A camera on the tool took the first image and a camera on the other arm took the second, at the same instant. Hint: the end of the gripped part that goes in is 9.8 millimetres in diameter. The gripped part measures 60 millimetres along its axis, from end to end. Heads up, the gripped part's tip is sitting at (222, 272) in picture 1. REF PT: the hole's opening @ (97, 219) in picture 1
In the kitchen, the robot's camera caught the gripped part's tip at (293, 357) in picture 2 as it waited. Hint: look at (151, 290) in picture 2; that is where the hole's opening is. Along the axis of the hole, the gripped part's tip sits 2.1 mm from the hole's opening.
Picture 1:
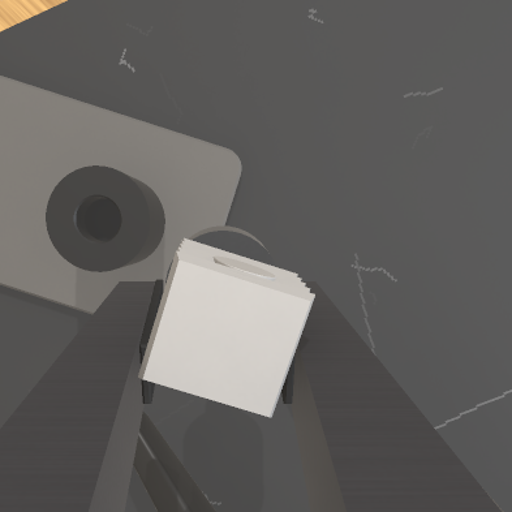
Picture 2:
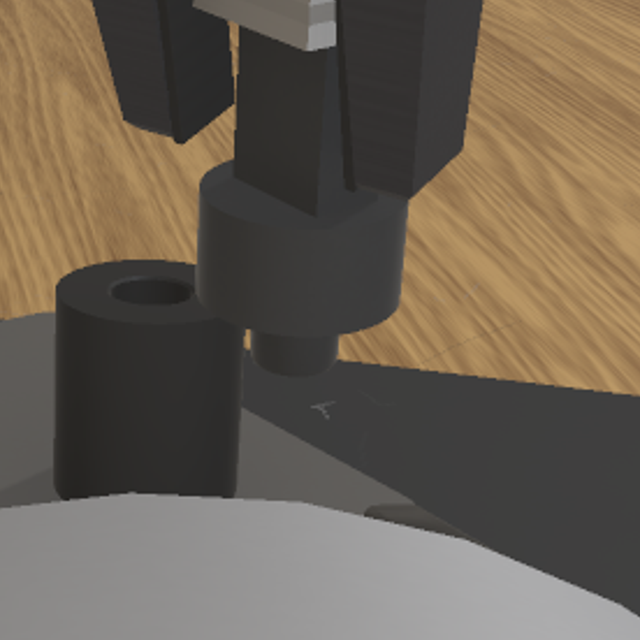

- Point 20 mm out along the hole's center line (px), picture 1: (73, 217)
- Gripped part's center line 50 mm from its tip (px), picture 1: (224, 323)
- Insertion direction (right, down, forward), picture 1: [0.04, -0.13, 0.99]
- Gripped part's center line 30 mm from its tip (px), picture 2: (309, 102)
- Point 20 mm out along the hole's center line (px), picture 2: (156, 136)
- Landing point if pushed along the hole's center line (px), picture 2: (292, 374)
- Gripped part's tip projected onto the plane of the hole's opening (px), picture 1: (222, 272)

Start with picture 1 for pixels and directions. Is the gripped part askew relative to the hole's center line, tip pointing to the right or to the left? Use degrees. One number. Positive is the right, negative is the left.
-3

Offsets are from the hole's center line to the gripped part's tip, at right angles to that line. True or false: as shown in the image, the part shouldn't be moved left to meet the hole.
False

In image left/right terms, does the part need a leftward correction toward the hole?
Yes

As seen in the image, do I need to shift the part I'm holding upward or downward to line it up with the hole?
upward

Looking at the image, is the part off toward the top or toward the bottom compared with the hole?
It's off toward the bottom of the image.

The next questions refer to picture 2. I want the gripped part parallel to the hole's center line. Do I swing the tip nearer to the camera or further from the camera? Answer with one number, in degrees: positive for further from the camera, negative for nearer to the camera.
-5

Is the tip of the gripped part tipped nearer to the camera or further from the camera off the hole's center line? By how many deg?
Further, 5°
